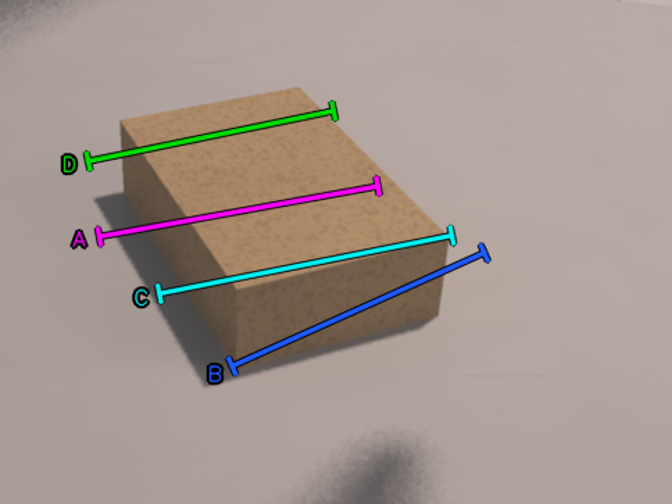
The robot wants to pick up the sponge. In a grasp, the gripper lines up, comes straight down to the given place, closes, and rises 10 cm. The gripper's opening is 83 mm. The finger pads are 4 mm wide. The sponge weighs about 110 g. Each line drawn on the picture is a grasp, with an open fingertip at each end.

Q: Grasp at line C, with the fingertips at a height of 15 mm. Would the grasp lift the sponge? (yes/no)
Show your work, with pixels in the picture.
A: Open fingertips: (159, 293) and (451, 235)
Way in: clear.
The fingers overlap it by 10 mm from their tips.
Width at the pads: 59 mm
Once gripped, the pads press on it head-on.
Weight: about 110 g
Center of mass: (270, 212), 30 mm horizontally from the middle of where it's gripped
The pads can hold that.
Answer: yes
